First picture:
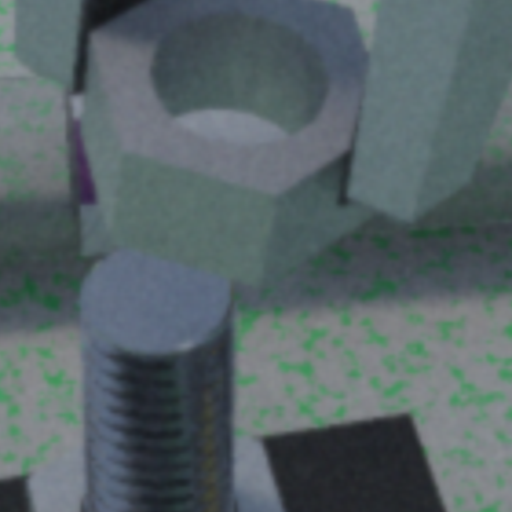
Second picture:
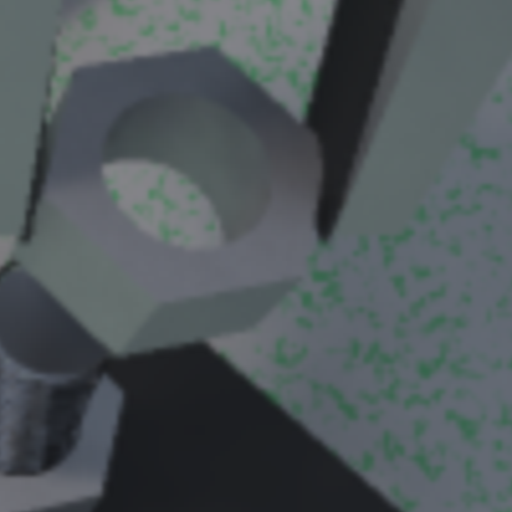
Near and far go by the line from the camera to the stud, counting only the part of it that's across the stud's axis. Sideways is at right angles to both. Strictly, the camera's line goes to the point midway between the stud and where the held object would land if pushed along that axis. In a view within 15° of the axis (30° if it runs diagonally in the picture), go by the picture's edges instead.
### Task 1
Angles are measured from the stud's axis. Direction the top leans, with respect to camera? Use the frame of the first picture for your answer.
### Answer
Toward the camera.

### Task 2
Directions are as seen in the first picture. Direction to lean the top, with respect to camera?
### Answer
Away from the camera.

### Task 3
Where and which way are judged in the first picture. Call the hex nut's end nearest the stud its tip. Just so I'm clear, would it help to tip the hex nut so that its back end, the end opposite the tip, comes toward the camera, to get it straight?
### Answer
No

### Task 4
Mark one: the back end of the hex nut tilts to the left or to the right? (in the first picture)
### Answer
right

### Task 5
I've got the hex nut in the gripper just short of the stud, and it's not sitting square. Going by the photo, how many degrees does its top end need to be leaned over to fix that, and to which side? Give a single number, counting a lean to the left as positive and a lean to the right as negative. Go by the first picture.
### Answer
5°

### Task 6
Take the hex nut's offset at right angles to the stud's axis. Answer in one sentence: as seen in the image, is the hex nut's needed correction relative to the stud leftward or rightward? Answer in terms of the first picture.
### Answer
Its needed correction is leftward.

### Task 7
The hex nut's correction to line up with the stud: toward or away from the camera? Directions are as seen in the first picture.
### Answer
Away
